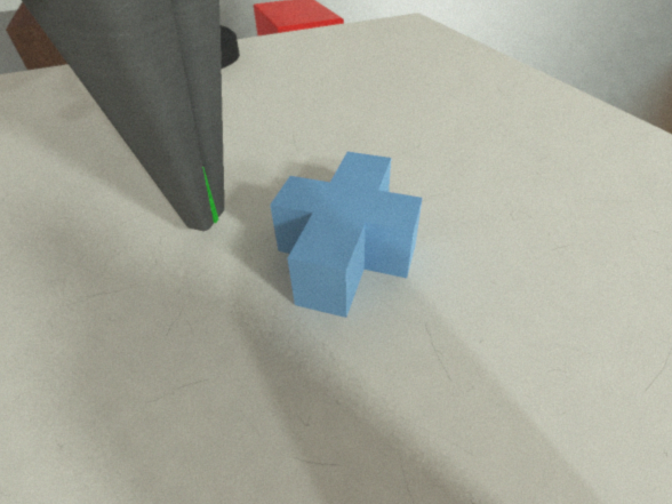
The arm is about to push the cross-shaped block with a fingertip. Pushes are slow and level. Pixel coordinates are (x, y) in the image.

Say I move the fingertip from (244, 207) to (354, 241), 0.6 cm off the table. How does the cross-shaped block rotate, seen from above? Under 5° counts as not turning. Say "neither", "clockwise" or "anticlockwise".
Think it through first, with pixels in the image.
In the image, it goes mostly right.
The center of mass is at (346, 225). Projected to the push's height, it's at (347, 238).
The push's line passes through the center of mass.
Pushing right, through the center of mass, slides it with almost no turn.
Answer: neither
